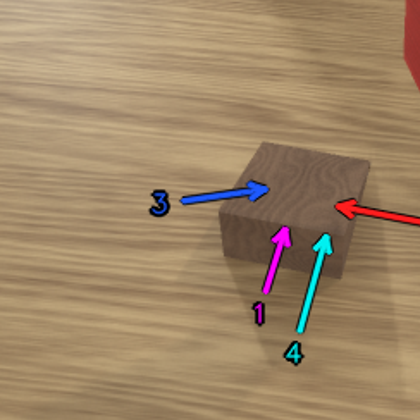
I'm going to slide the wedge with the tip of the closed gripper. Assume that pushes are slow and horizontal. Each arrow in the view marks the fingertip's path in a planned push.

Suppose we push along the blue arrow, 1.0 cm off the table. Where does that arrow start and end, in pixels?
From (183, 200) to (264, 189)

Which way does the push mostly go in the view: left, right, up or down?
right

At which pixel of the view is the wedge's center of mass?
(295, 209)

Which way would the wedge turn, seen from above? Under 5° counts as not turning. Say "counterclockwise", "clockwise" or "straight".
clockwise
